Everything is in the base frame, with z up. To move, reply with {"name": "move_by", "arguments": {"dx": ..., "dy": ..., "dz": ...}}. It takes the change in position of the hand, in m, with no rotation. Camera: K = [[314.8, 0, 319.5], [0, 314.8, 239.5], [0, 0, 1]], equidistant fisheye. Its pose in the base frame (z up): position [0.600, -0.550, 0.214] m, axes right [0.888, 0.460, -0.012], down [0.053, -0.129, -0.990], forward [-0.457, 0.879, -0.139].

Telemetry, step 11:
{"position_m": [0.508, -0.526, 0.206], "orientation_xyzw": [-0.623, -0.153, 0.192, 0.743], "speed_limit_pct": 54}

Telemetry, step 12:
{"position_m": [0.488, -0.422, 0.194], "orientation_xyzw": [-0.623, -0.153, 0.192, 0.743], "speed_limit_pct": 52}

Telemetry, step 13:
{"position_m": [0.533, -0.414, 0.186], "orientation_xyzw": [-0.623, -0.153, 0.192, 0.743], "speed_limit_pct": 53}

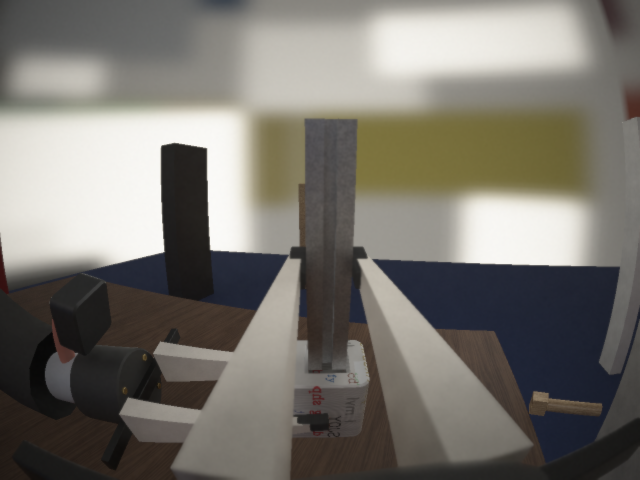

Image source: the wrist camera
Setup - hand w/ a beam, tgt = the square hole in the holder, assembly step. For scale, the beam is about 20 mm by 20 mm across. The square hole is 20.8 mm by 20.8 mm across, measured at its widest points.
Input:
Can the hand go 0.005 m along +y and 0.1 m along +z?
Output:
{"name": "move_by", "arguments": {"dx": 0.000, "dy": 0.005, "dz": 0.100}}
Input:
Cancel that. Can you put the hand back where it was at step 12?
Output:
{"name": "move_by", "arguments": {"dx": -0.045, "dy": -0.008, "dz": 0.008}}
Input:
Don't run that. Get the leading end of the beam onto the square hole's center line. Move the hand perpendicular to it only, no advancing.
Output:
{"name": "move_by", "arguments": {"dx": -0.001, "dy": 0.002, "dz": 0.000}}
